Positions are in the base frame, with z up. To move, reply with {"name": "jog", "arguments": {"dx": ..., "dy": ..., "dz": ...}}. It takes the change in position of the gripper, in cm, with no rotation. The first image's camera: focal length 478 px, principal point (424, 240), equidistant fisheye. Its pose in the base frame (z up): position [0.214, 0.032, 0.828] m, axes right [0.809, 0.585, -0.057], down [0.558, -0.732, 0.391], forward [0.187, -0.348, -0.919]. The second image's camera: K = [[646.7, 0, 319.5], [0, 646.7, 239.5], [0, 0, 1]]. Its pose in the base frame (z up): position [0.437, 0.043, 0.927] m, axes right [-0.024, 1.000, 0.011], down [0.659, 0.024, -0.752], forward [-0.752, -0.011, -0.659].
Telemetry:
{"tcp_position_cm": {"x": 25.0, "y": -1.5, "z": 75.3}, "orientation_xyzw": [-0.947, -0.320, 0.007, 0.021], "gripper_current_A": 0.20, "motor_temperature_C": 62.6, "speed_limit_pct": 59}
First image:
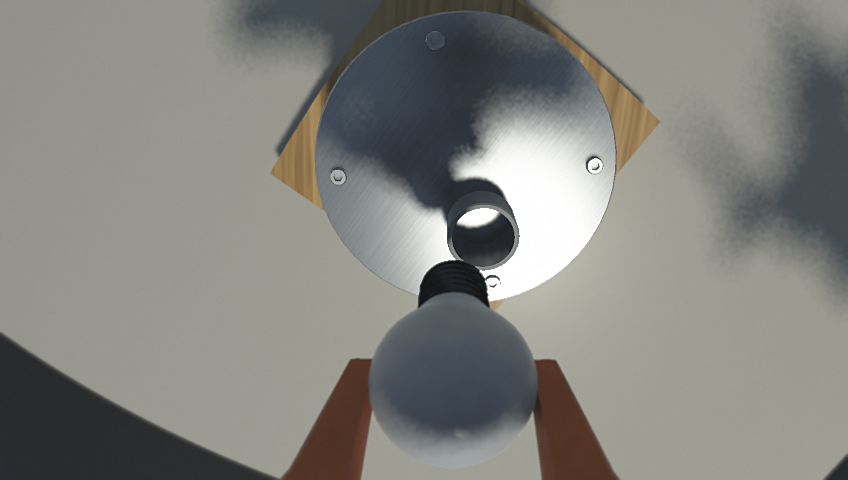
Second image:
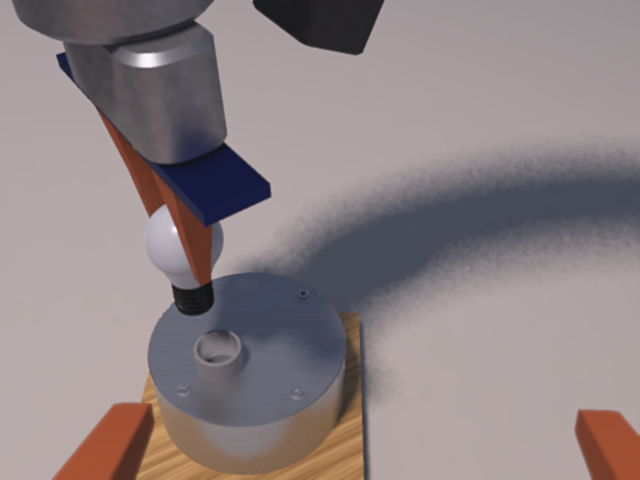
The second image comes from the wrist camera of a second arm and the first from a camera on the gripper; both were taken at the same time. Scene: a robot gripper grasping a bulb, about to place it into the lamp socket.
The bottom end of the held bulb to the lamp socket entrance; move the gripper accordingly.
{"name": "jog", "arguments": {"dx": 0.5, "dy": 0.8, "dz": -2.3}}
